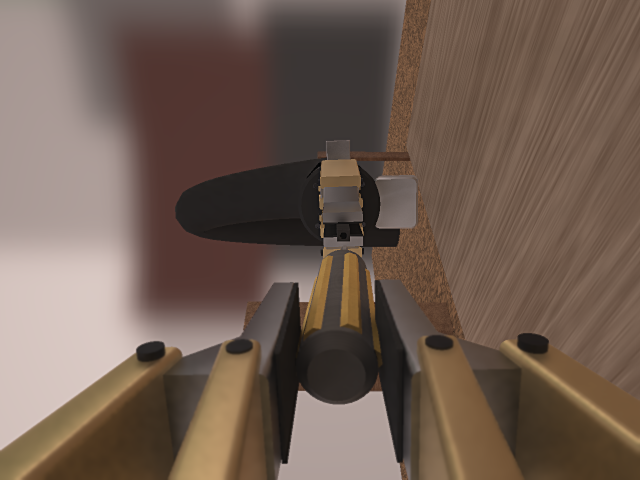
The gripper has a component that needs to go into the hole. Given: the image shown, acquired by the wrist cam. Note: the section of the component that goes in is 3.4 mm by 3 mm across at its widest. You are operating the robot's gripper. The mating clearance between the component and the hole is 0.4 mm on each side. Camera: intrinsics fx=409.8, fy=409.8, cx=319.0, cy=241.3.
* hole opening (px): (343, 235)
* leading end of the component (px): (344, 248)
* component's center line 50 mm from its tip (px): (342, 282)
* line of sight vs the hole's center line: 11.7°
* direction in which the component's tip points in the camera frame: [0.08, -0.24, 0.97]
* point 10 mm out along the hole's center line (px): (344, 239)
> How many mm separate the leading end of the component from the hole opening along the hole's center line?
Hard to tell from nearly end-on: about 12 to 35 mm. A side view would settle it.
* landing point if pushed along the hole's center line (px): (343, 238)
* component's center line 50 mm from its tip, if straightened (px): (348, 280)
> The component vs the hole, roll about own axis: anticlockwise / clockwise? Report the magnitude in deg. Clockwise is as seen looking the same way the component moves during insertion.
Unclear from this view: somewhere between 10.0° clockwise and 28.0° anticlockwise. A closer look or another angle would help.
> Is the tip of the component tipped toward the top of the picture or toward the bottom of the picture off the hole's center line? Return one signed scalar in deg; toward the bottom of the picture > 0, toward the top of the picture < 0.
-1.3
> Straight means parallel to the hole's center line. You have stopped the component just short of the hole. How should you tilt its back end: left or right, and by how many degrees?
Right, 2.6°
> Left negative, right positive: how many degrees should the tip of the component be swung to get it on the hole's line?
-2.6°
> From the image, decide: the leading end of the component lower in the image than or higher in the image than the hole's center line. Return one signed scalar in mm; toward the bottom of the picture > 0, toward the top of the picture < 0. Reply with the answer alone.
2
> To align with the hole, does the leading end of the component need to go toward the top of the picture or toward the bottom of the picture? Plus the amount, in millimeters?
up, 2 mm
